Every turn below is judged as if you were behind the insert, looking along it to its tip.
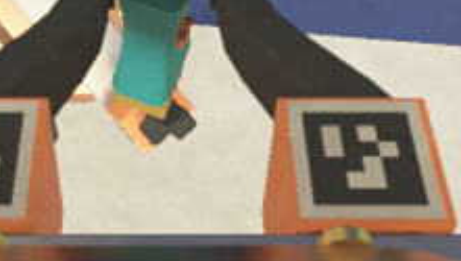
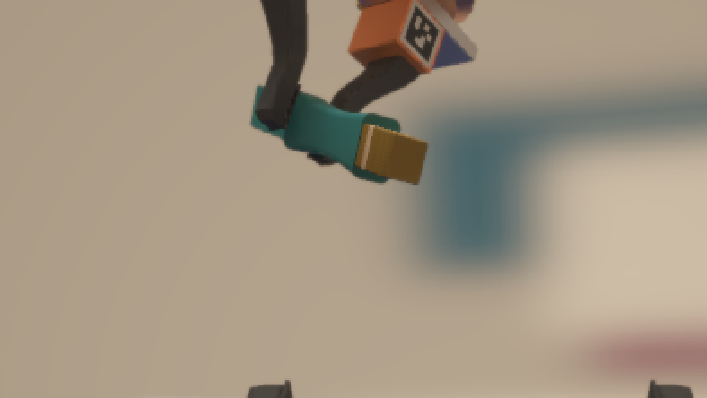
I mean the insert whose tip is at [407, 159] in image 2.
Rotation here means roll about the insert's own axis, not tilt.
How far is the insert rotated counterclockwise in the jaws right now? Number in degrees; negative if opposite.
-20.9
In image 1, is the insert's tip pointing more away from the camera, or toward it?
away
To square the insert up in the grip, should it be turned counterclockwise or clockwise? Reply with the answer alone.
counterclockwise
